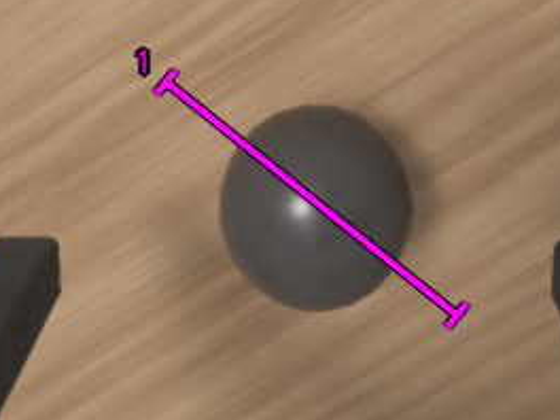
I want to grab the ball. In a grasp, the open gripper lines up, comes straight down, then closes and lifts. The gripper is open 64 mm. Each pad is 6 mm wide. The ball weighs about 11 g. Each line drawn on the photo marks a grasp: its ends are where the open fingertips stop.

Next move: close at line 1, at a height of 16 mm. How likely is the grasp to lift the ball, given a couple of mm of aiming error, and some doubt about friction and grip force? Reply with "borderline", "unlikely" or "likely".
likely
